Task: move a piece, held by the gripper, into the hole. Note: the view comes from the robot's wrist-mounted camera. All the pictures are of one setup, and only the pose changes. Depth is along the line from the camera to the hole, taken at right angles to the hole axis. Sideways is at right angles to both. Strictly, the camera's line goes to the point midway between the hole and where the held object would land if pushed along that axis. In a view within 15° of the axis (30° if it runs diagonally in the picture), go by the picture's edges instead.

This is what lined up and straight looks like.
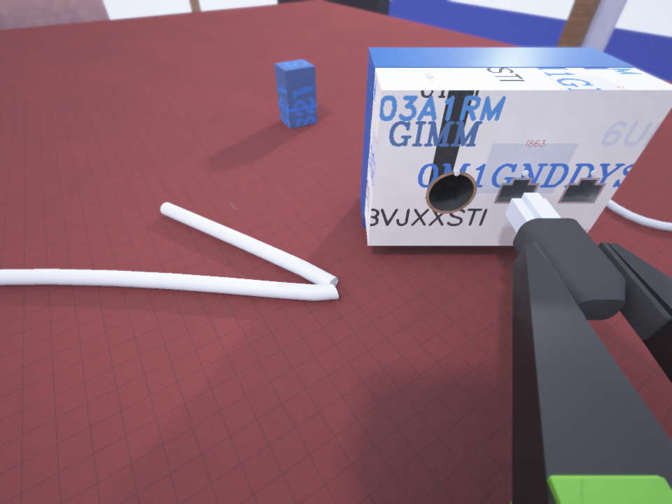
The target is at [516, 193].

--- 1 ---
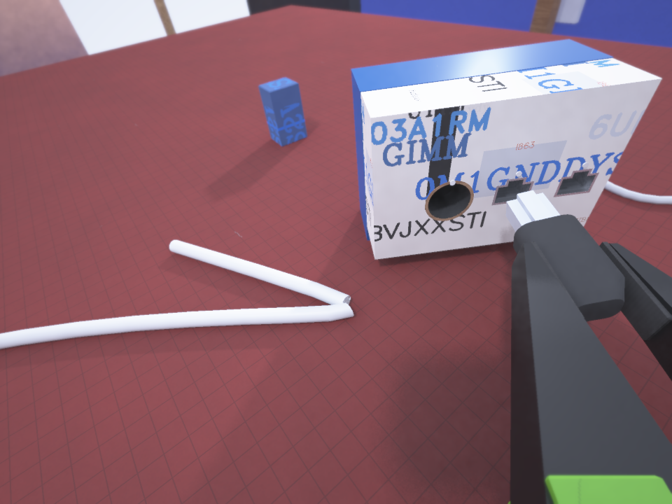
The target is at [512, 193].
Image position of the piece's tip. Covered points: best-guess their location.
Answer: [523, 204]

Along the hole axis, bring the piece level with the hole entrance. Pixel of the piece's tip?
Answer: [510, 187]

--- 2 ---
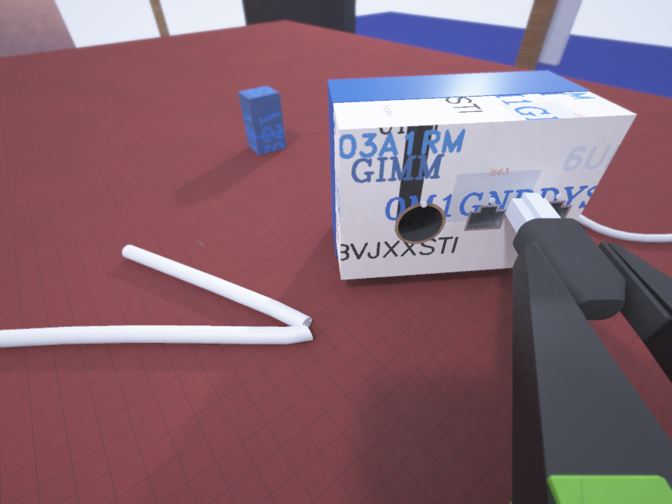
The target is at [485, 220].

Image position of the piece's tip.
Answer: [524, 205]

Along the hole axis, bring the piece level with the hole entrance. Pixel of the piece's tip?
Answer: [523, 204]

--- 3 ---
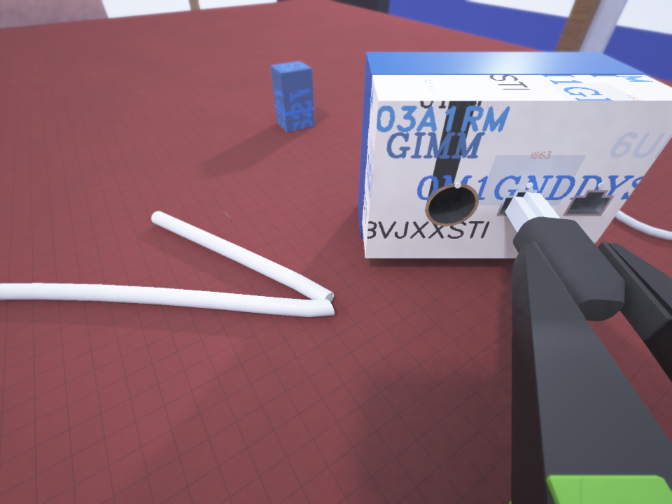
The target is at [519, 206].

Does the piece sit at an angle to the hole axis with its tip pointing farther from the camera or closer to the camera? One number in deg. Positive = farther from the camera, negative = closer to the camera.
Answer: 0.0

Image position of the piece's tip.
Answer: [524, 205]

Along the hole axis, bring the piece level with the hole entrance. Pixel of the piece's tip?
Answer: [524, 205]

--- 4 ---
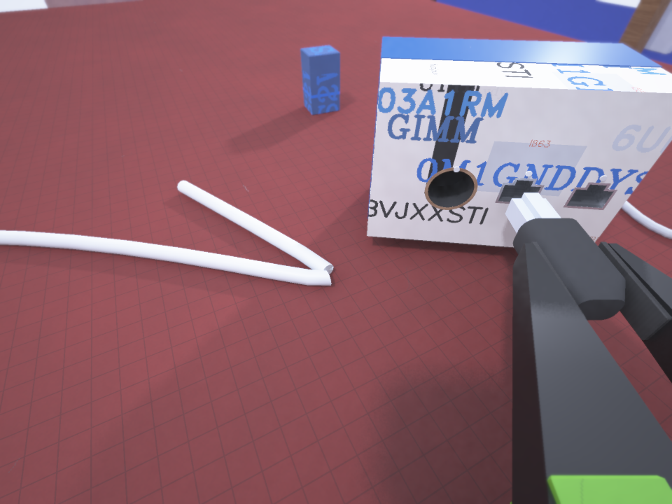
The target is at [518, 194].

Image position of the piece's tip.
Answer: [524, 205]

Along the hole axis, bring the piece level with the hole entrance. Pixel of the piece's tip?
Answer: [521, 197]

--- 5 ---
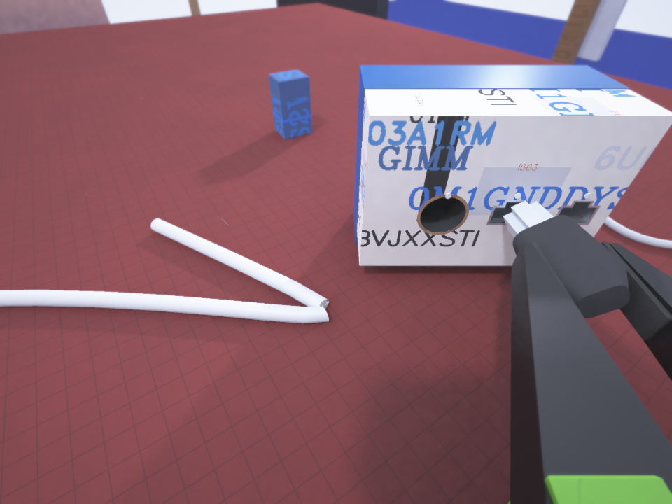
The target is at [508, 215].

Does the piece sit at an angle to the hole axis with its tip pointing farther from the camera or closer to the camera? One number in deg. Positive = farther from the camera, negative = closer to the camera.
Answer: 7.0

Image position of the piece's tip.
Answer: [521, 215]

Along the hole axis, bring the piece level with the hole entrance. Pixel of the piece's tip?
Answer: [520, 213]

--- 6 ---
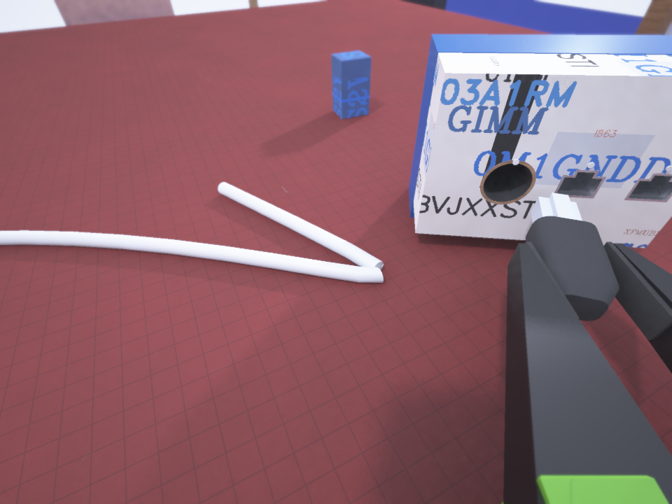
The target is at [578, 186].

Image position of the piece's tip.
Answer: [552, 206]

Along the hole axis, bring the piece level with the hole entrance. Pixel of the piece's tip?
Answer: [546, 195]

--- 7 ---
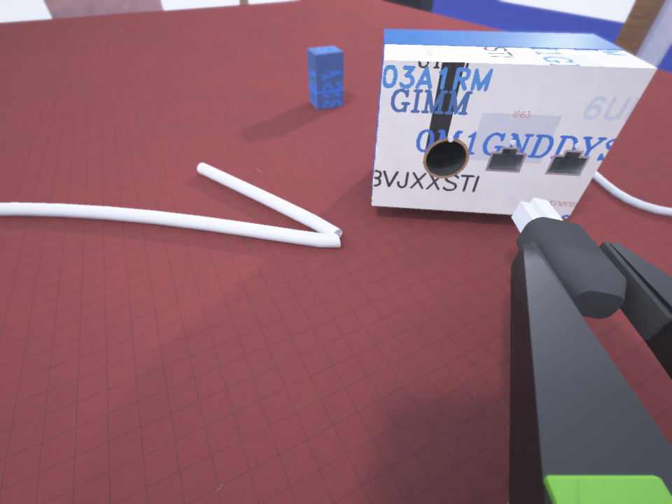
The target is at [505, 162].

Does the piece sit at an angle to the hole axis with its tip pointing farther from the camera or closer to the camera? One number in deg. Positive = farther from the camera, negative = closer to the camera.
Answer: 4.3

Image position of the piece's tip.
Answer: [531, 212]

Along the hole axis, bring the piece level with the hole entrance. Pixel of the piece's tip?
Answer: [510, 170]
